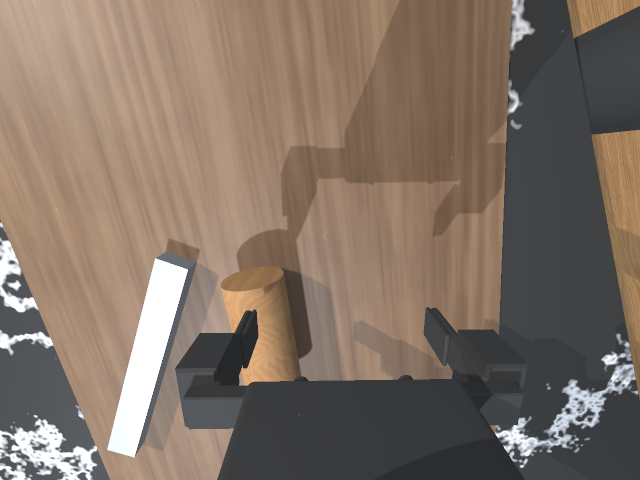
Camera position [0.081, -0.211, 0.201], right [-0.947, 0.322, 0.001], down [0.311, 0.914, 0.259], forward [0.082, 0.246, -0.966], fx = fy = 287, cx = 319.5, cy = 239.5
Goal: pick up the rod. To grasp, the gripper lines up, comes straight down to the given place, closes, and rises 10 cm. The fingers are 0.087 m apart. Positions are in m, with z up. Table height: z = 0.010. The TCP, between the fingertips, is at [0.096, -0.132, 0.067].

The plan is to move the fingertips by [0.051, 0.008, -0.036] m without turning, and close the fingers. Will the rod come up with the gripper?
Yes.

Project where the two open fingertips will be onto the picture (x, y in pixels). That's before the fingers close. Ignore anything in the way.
[202, 326] and [333, 325]
